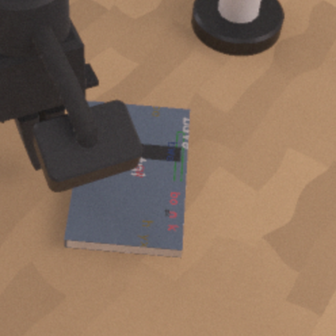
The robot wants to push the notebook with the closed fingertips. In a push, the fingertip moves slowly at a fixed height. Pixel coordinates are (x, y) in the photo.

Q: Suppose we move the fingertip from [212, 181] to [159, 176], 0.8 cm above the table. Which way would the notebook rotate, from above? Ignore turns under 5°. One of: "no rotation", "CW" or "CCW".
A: no rotation

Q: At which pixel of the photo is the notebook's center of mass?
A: [131, 174]

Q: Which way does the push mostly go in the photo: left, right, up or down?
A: left
